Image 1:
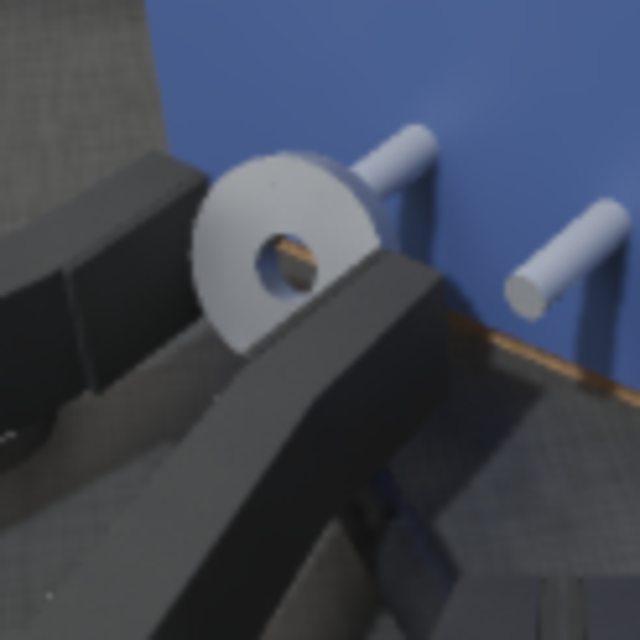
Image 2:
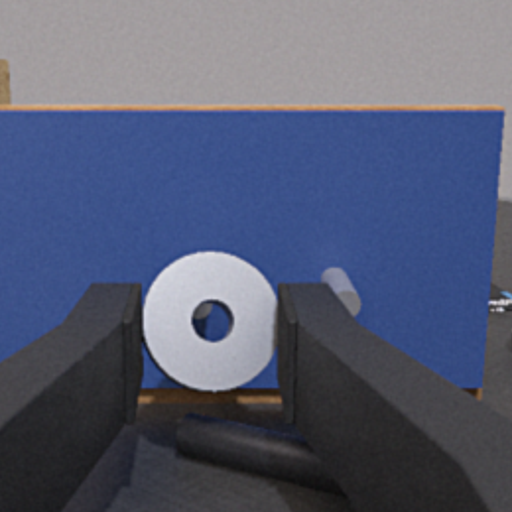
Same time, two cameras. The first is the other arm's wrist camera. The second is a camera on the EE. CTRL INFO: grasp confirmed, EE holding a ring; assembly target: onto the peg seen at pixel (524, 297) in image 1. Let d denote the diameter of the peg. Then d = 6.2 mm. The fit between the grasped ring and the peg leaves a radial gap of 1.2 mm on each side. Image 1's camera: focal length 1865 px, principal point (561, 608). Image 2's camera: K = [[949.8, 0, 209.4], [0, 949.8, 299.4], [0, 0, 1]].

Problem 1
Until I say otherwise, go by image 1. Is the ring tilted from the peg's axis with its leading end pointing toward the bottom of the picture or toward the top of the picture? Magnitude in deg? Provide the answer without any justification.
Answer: 8° down
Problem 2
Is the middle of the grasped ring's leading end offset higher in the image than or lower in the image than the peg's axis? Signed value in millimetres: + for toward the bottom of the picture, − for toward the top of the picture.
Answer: -20.6
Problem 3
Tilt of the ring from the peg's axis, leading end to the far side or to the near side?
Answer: Far side
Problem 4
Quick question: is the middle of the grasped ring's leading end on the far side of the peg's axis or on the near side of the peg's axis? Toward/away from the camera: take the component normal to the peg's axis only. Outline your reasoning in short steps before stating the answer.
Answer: Image 1: leading end at (307, 261), peg at (524, 297)
Image 2: leading end at (207, 324), peg at (346, 304)
Let g be the gap along the axis, d the offset away from image 1's camera, and s the offset downward in image 1
s ≈ -20.6 mm
In image 1 it looks 18.2 mm out along the axis: 0.76 g + 0.65 d + 0.04 s = 18.2
In image 2 it looks -26.7 mm across the axis (right is positive): -0.93 d + 0.37 s = -26.7
Solving: g = 7.5 mm, d = 20.5 mm
=> Far side
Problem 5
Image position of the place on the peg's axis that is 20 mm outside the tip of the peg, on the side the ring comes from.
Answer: (427, 381)
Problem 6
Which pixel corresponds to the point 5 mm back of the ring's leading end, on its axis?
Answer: (288, 267)
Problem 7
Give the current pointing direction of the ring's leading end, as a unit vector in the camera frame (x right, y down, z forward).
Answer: [0.35, -0.32, 0.88]
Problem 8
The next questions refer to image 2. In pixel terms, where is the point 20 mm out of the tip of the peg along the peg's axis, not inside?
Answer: (360, 333)
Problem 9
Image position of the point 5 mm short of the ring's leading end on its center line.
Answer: (212, 321)
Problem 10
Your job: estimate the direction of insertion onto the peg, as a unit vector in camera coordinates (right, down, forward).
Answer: [0.00, -0.27, 0.96]
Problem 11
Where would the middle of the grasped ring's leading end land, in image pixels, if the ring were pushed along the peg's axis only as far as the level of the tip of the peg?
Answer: (207, 313)
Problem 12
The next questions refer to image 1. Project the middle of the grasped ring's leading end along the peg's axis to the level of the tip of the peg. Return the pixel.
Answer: (343, 233)
